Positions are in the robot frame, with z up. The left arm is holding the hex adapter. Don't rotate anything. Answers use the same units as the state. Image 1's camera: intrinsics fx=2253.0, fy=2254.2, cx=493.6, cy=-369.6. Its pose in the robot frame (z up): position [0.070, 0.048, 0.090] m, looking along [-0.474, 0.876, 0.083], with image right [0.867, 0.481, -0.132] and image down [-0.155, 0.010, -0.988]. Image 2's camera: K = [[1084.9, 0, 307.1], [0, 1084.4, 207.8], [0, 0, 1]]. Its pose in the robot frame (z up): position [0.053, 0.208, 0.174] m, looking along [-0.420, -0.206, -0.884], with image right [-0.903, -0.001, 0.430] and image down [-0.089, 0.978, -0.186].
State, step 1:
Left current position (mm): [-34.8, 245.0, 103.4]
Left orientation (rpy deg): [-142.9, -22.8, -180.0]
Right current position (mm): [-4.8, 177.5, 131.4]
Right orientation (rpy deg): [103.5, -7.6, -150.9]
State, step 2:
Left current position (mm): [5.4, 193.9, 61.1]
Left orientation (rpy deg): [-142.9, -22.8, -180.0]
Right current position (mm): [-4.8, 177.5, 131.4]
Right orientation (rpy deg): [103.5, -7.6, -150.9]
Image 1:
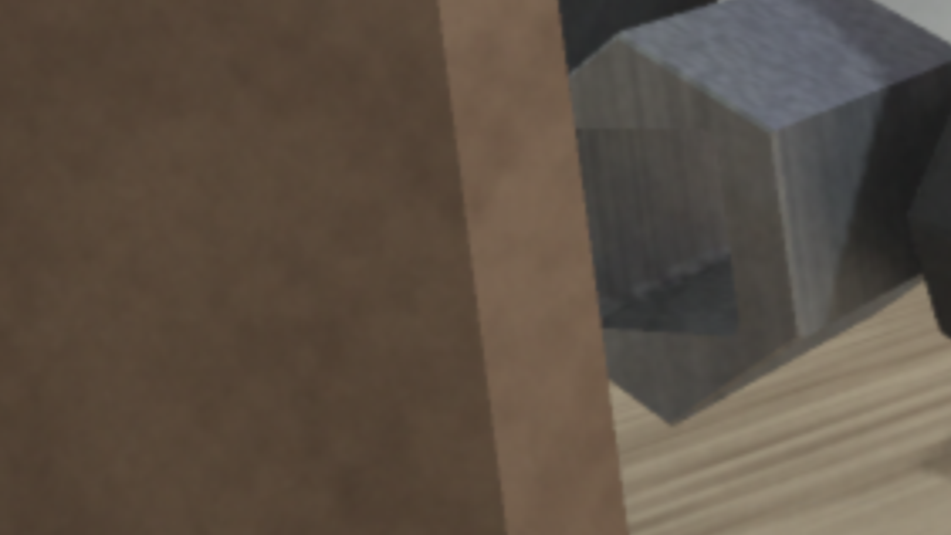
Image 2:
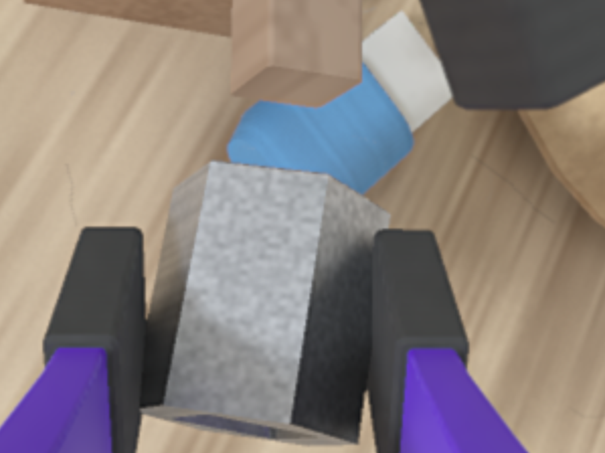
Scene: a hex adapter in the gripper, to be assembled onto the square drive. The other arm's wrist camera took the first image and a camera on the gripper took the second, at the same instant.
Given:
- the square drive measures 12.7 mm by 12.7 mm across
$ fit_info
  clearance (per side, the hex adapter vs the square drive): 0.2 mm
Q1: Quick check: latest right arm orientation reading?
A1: [103.5, -7.6, -150.9]
